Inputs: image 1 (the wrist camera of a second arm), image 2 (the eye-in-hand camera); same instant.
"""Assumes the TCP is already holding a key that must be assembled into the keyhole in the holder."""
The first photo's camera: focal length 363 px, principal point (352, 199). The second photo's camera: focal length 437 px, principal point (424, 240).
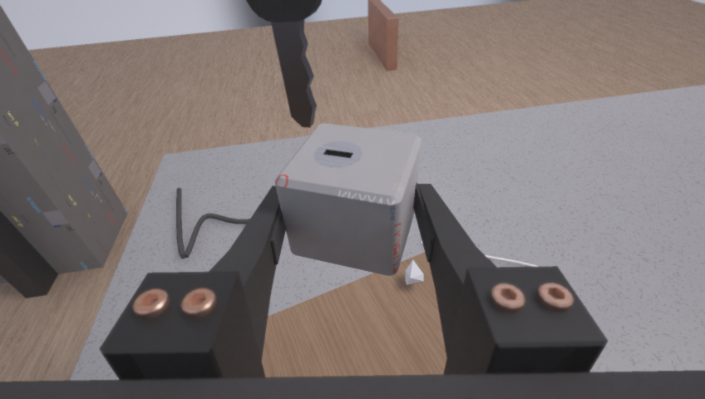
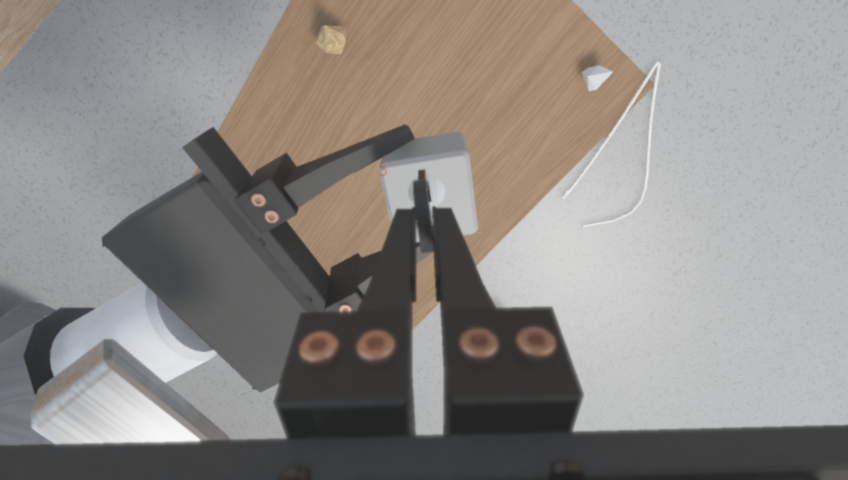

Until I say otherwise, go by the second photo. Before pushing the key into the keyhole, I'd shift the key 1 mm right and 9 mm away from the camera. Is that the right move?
Not yet. Swing the key's rear end 3.5° away from the camera, pivoting on its tip. Turn it 2.1° counterclockwise, as seen from its rear end. Then make that move, and slide it straight in.

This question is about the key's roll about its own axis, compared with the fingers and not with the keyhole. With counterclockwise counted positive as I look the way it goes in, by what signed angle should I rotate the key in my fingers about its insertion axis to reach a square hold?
-6.0°

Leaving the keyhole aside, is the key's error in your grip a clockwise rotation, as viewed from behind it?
No
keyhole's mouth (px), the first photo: (338, 153)
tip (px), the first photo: (308, 125)
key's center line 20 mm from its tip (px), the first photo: (294, 54)
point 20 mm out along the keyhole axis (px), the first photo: (332, 89)
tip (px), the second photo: (423, 178)
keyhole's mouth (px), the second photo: (426, 192)
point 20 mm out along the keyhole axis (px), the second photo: (426, 213)
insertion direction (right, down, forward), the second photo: [0.00, -0.47, 0.88]
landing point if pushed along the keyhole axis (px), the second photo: (423, 171)
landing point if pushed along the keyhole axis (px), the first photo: (311, 149)

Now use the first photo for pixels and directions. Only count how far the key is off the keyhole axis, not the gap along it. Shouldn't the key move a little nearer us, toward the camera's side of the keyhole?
Yes

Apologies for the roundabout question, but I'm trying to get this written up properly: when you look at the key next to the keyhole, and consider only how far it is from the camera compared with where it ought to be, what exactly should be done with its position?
Move it closer to the camera
